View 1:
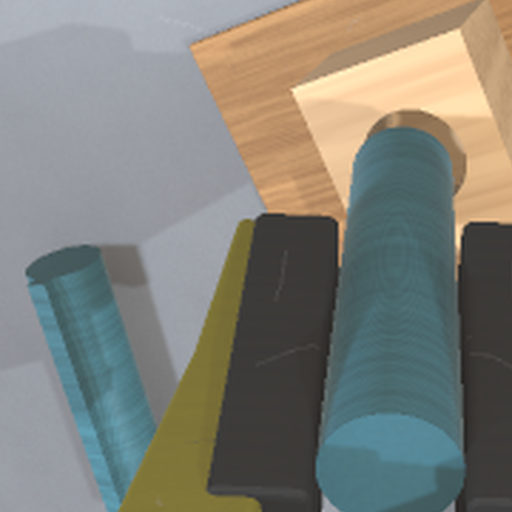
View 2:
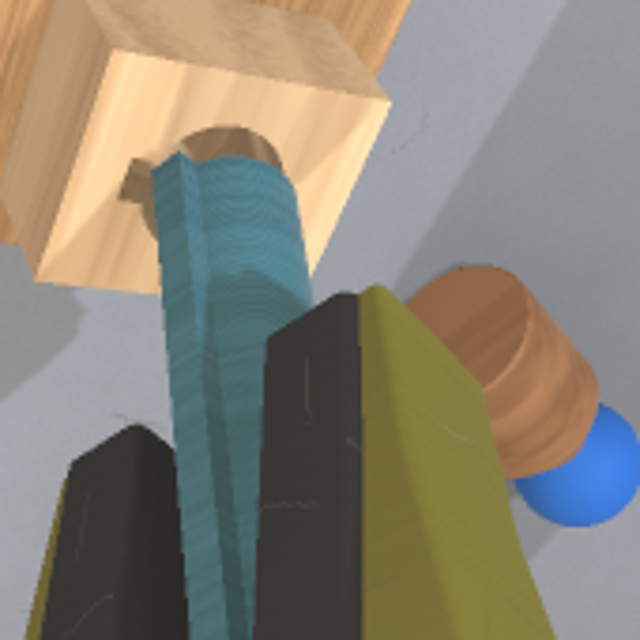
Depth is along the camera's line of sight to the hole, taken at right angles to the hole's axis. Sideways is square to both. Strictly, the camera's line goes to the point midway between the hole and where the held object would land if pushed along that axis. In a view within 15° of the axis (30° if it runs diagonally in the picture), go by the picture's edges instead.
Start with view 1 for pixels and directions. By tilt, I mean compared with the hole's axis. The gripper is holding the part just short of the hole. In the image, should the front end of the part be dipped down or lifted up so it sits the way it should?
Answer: down
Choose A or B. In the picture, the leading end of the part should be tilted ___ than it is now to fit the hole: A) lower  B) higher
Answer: A
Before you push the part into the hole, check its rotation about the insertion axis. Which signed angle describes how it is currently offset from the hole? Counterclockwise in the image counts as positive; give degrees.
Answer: -26°
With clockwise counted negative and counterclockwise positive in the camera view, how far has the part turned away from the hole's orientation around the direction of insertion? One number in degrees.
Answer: -26°
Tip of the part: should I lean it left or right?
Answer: Right.
